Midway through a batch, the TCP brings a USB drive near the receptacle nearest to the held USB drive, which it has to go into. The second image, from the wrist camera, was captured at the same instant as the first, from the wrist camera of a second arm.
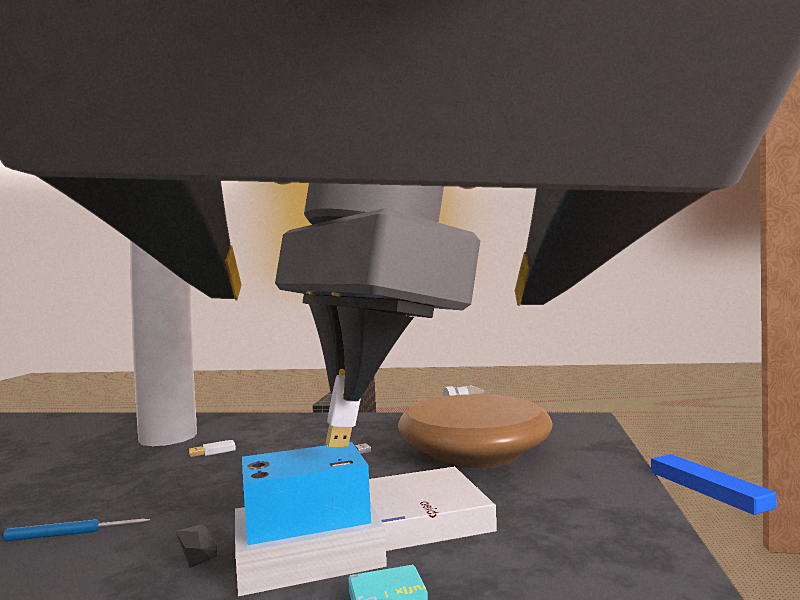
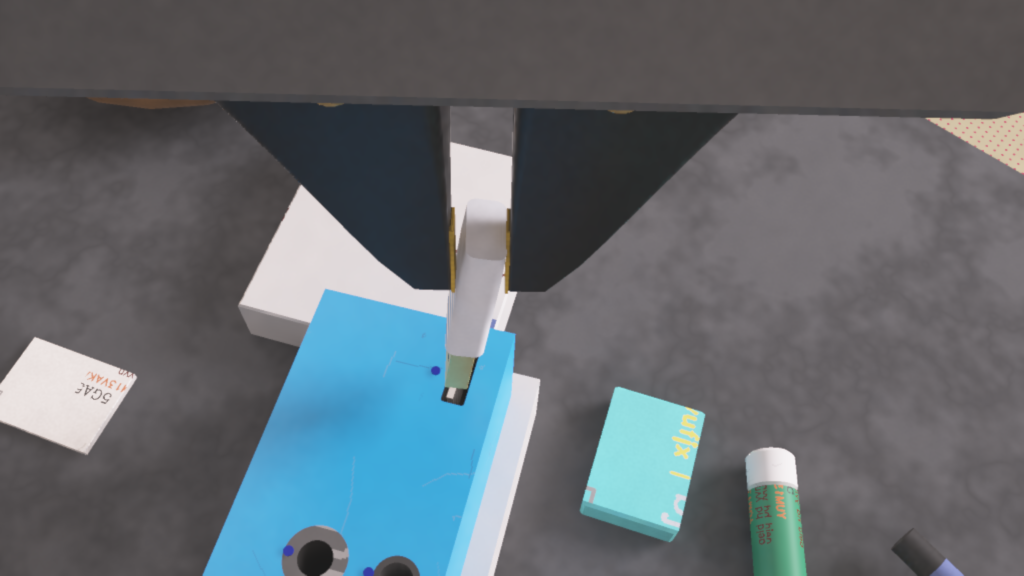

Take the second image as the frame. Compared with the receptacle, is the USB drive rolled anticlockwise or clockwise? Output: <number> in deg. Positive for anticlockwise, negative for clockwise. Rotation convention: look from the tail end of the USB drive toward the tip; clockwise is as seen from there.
13.9
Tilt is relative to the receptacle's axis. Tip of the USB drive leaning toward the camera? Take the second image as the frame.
Yes
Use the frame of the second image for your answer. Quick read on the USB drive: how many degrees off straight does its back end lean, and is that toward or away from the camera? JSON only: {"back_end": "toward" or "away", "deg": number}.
{"back_end": "away", "deg": 10.5}
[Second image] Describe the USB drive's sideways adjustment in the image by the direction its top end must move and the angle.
Left, 9.6°
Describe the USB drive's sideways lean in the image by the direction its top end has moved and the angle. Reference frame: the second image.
Right, 9.6°
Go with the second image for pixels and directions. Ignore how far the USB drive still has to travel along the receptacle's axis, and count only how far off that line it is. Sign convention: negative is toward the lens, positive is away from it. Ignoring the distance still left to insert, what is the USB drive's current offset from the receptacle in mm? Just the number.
-1.9
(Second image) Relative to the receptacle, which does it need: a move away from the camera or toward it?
away
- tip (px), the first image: (336, 445)
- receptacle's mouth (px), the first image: (341, 463)
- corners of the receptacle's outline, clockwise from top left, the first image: (329, 463), (351, 460), (353, 463), (330, 466)
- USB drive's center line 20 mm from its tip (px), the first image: (343, 410)
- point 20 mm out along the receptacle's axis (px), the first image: (339, 427)
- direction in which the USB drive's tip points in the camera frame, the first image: [-0.20, 0.98, 0.09]
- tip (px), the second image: (456, 364)
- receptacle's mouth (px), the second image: (460, 377)
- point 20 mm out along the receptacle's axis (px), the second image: (457, 332)
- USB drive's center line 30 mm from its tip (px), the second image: (479, 262)
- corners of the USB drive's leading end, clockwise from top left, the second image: (446, 339), (468, 341), (467, 389), (444, 387)
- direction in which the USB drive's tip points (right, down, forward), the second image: [-0.18, 0.66, 0.73]
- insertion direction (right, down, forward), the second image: [-0.03, 0.51, 0.86]
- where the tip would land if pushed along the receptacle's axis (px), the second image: (458, 385)
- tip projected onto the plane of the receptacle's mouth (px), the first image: (337, 463)
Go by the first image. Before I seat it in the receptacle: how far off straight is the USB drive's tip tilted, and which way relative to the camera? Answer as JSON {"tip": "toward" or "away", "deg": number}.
{"tip": "away", "deg": 3.6}
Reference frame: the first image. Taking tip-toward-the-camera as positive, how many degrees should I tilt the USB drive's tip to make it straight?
3.6 degrees
